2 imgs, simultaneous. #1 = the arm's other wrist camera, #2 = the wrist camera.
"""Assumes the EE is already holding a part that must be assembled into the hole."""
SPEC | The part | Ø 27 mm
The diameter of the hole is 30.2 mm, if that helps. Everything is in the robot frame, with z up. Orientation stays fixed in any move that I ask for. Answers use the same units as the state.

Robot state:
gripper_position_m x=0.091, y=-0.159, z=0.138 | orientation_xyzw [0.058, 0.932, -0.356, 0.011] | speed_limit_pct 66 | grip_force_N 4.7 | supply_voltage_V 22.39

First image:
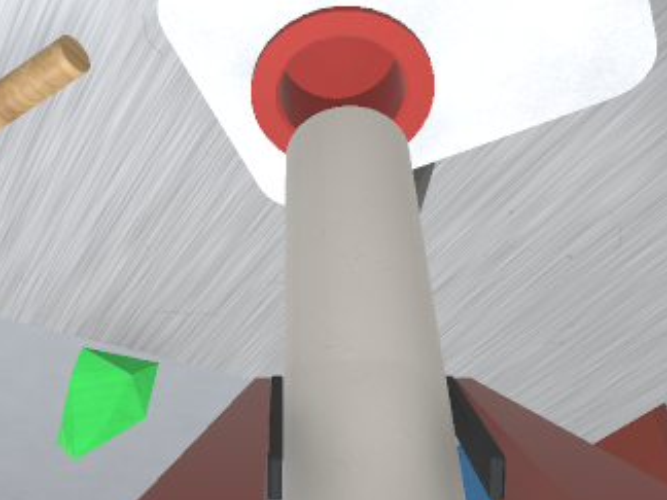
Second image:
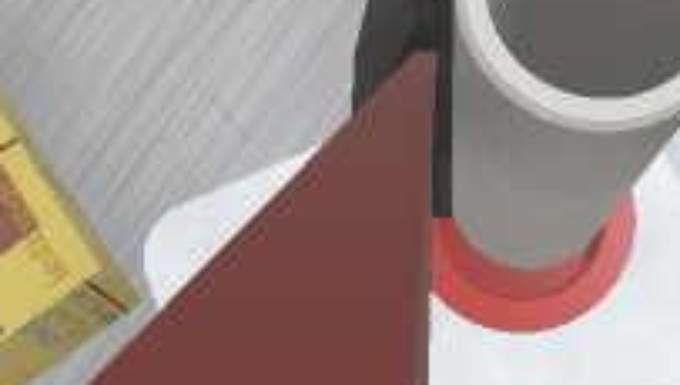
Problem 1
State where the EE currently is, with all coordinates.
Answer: x=0.091, y=-0.159, z=0.138

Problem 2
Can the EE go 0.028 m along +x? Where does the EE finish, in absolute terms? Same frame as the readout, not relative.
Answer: x=0.119, y=-0.159, z=0.138
